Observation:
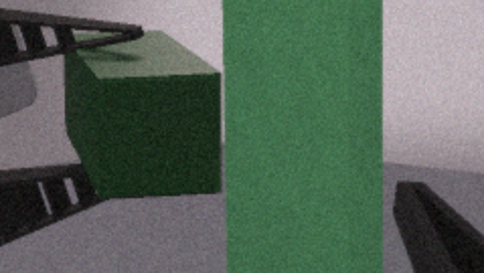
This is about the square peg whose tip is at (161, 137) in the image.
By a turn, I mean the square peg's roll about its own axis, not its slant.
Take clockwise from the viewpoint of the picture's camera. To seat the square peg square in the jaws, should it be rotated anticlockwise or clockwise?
anticlockwise
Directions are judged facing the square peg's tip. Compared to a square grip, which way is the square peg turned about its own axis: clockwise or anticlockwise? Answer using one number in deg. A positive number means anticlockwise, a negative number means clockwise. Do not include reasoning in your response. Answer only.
-17
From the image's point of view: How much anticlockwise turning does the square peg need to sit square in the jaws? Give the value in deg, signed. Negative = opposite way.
17
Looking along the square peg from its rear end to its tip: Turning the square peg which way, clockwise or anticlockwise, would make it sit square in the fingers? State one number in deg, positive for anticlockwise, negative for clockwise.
-17
